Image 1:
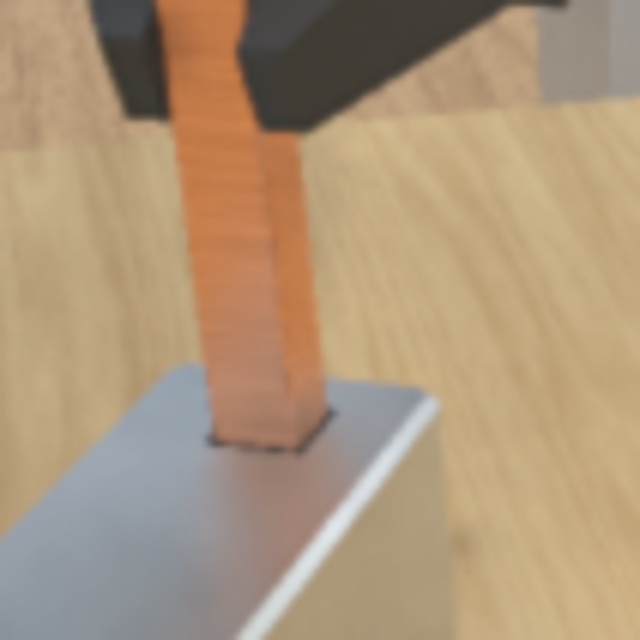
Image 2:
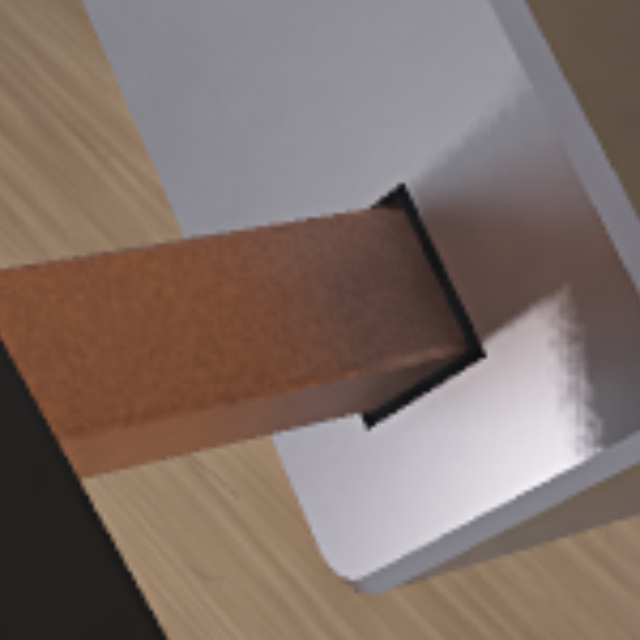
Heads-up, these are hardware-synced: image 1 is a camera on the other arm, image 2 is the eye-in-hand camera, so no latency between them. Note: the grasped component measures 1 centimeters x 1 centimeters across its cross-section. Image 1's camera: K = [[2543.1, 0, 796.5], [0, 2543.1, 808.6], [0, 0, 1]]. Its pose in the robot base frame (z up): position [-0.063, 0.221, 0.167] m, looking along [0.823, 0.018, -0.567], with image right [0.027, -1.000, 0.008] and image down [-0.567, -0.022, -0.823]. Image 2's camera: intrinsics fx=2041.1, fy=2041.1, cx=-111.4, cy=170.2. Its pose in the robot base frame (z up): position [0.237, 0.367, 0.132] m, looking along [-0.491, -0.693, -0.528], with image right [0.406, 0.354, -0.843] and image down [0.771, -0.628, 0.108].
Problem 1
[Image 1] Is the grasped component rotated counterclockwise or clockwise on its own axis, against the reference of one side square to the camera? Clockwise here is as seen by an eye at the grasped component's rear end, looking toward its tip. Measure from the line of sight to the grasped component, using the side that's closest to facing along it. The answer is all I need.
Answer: Clockwise
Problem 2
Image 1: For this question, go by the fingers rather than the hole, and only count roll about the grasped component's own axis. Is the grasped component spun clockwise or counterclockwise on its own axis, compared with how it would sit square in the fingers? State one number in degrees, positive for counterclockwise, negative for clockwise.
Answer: 0
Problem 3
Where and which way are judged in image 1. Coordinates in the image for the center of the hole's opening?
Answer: (271, 426)
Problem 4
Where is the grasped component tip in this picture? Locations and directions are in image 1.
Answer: (271, 425)
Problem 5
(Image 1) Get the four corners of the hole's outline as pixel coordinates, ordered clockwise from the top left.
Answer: (242, 399), (339, 409), (301, 455), (202, 444)
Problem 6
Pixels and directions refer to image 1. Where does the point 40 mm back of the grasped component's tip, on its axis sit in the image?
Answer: (228, 72)
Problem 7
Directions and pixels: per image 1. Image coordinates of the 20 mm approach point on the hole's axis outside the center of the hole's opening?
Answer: (251, 257)
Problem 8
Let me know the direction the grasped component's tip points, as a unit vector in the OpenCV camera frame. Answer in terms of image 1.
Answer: [-0.01, 0.82, 0.57]
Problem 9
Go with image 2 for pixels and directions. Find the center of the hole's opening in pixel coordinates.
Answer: (384, 308)
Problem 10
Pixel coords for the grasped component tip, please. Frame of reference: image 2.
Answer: (383, 308)
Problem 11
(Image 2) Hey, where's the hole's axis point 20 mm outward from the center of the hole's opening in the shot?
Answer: (131, 359)
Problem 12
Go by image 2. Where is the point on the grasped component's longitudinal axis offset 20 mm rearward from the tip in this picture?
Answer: (129, 359)
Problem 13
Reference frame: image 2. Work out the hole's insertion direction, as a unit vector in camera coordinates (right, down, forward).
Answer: [0.84, -0.11, 0.53]
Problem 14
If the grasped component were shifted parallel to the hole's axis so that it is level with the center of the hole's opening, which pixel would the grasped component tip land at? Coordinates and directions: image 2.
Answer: (384, 308)
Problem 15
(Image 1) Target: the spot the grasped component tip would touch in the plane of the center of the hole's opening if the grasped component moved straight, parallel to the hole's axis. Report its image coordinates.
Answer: (271, 426)
